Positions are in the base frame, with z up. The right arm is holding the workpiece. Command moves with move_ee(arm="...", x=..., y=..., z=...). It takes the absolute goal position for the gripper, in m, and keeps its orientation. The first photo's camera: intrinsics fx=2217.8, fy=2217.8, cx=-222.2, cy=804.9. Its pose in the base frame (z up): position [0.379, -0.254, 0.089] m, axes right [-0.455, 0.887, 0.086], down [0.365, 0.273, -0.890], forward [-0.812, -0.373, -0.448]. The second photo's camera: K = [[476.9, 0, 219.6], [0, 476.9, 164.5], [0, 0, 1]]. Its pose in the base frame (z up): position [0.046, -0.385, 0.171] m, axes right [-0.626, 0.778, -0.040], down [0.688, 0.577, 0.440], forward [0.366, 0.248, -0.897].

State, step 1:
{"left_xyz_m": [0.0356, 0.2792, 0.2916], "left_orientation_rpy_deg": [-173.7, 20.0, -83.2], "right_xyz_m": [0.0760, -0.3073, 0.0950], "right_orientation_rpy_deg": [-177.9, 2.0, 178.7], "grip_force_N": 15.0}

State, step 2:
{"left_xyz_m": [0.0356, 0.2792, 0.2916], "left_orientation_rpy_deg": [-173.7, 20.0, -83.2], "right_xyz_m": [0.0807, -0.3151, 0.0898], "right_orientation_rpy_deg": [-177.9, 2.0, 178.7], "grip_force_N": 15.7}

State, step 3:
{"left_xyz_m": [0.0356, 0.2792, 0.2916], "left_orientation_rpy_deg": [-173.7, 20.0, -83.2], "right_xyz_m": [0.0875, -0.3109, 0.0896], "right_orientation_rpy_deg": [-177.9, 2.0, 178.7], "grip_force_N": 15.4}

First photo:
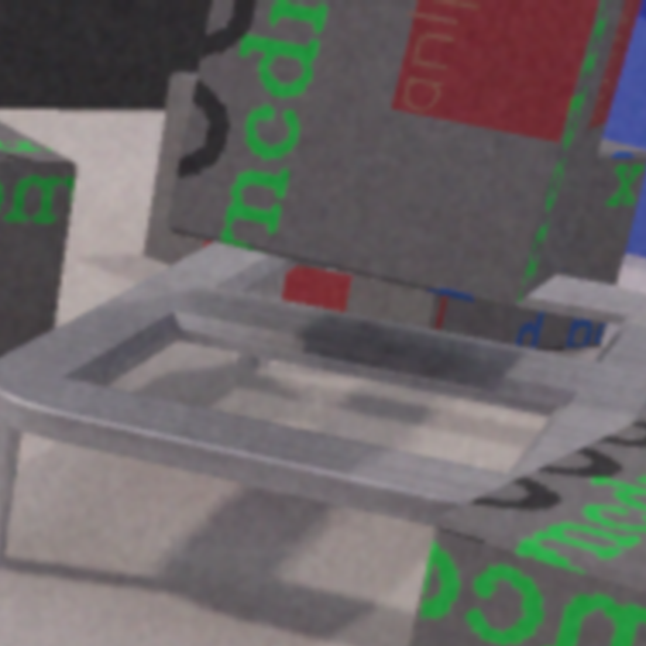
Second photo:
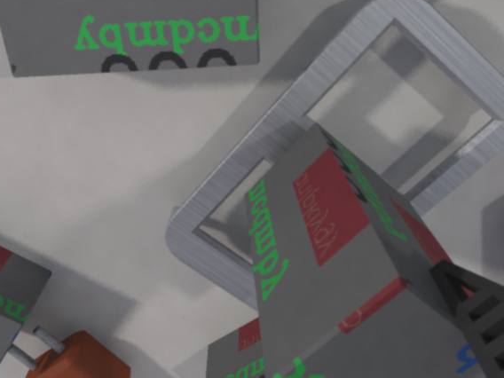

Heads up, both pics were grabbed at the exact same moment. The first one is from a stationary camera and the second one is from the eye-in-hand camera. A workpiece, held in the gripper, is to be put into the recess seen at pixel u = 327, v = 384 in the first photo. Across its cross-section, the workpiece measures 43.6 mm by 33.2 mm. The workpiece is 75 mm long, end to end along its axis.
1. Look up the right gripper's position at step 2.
[0.0807, -0.3151, 0.0898]

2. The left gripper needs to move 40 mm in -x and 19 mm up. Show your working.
Now at [0.0356, 0.2792, 0.2916]
Move by [-0.0400, 0.0000, 0.0190]
x: 0.0356 - 0.0400 = -0.0044
y: 0.2792 + 0.0000 = 0.2792
z: 0.2916 + 0.0190 = 0.3106
Answer: move_ee(arm="left", x=-0.0044, y=0.2792, z=0.3106)
